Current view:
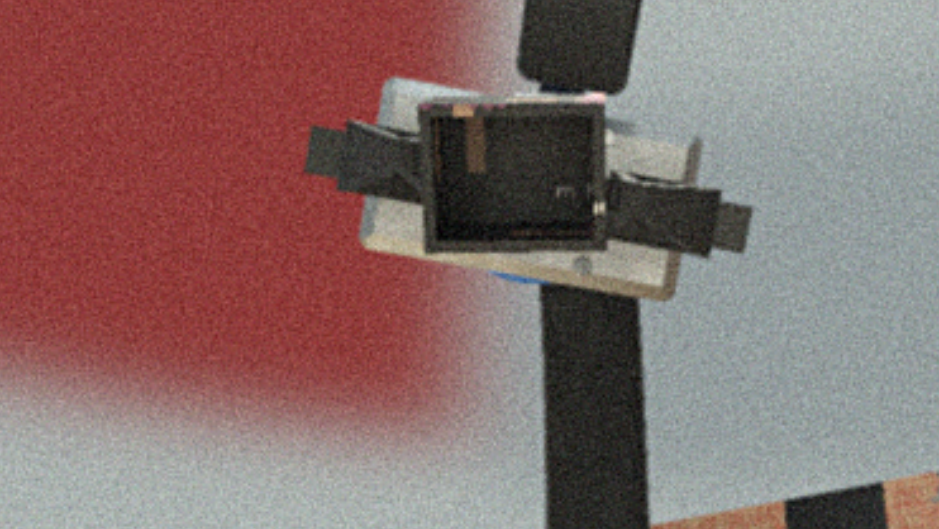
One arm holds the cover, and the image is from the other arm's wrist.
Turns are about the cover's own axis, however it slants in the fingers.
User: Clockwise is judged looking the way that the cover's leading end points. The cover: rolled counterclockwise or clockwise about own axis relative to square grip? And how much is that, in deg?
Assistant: clockwise, 11 degrees
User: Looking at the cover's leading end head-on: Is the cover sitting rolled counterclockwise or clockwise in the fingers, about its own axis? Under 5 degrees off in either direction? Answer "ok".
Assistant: counterclockwise
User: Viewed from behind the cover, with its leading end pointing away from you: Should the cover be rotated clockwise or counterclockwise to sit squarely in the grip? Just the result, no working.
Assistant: counterclockwise
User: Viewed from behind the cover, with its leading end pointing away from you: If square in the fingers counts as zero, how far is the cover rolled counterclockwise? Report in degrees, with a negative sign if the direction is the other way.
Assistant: -11
